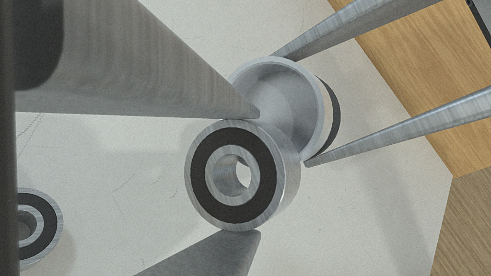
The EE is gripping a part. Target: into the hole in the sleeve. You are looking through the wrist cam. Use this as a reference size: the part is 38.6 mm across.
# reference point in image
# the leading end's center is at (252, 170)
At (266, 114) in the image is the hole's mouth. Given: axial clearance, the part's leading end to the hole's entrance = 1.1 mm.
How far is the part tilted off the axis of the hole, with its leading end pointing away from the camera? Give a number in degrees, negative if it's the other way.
-0.9
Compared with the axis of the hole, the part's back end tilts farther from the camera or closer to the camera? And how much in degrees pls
Farther, 0.9°
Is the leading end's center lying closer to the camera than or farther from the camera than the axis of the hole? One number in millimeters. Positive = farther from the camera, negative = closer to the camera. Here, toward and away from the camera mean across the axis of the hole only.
8.1
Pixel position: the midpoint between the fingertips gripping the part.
(242, 173)
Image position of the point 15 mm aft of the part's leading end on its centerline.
(236, 174)
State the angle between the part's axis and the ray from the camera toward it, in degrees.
23.3°
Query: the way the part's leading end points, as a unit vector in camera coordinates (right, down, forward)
[0.41, 0.00, 0.91]
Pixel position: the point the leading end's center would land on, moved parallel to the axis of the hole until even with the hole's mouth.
(253, 170)
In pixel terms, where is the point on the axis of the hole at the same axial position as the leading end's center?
(265, 114)
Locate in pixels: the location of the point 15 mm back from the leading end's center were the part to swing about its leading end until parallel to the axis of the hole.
(237, 175)
